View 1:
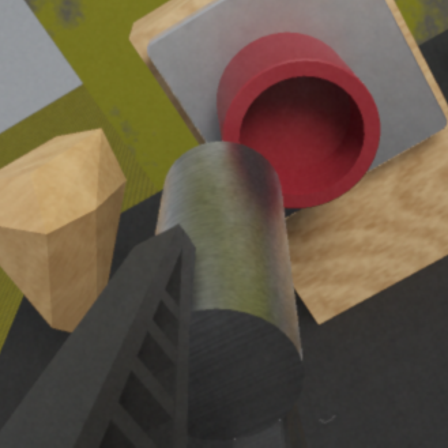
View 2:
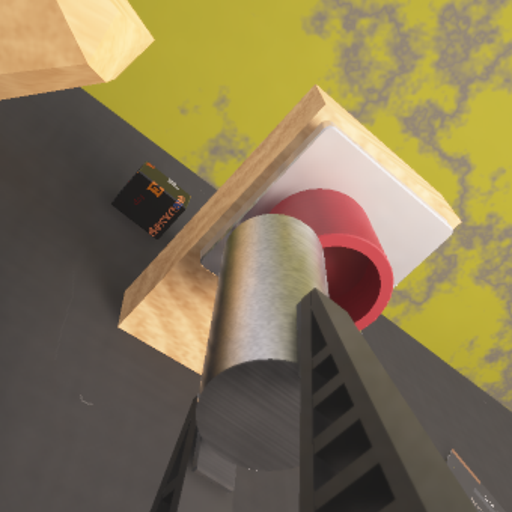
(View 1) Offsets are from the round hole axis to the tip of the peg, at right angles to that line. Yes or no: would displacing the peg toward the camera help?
Yes
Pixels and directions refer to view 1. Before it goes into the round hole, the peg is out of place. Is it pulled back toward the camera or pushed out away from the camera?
Pushed out
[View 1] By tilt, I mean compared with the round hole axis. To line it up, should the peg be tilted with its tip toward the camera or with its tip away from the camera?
Tilt it 4° with its tip away from the camera.
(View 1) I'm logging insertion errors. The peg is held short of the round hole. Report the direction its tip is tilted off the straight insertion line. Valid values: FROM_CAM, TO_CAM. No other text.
TO_CAM
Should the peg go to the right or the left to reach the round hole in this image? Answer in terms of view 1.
The right
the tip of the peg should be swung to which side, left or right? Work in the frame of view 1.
left
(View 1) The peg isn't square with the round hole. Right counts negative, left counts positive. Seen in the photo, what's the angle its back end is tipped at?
5°
